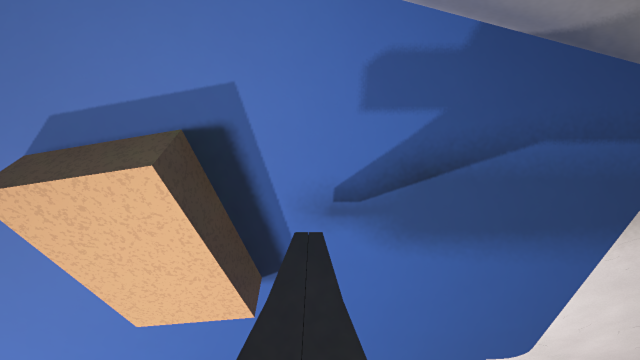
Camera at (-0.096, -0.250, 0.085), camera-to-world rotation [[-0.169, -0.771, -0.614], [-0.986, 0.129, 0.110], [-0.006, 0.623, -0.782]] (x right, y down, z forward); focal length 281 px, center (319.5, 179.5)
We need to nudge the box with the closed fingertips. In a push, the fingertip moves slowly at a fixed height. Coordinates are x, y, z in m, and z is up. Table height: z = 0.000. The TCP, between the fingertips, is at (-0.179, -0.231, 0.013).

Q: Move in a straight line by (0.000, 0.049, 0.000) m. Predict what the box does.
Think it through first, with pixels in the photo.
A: The push goes from (309, 236) to (190, 249).
In the photo, it goes mostly left.
The center of mass is at (154, 247). Projected to the push's height, it's at (151, 252).
The push's line passes through the center of mass.
Pushing left, through the center of mass, slides it with almost no turn.
Answer: It slides along with almost no turn.

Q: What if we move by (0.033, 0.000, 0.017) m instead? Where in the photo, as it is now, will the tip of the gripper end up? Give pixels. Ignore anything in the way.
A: (282, 206)

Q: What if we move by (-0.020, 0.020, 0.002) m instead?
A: (272, 274)
